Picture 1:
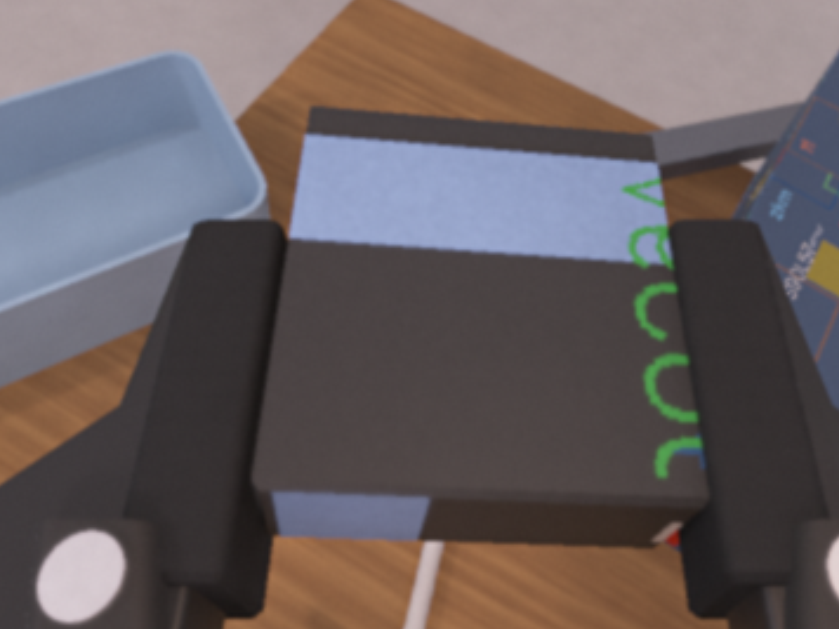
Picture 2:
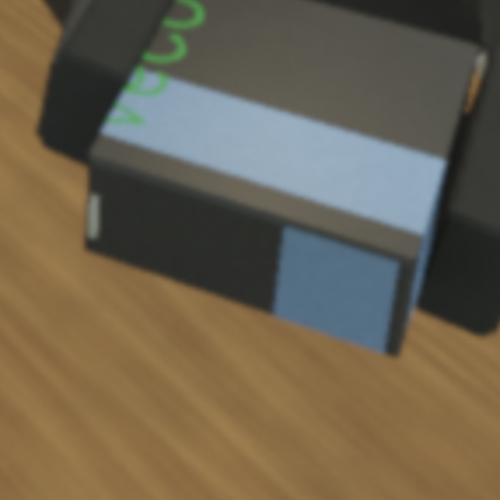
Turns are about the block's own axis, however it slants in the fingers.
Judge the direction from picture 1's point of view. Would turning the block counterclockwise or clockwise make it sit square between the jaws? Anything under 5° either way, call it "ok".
Counterclockwise

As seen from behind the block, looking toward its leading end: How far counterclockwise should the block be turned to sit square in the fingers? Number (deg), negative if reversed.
8

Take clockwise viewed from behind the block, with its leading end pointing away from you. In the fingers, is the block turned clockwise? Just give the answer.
Yes
